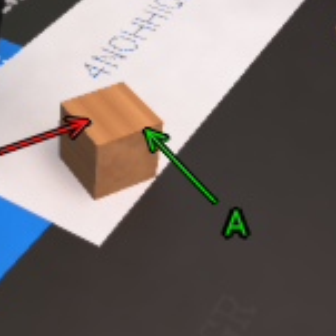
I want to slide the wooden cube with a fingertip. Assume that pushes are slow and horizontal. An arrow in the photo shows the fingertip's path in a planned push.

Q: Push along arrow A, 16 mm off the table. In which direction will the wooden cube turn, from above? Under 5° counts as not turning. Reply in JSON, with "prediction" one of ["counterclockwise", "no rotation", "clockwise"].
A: {"prediction": "counterclockwise"}
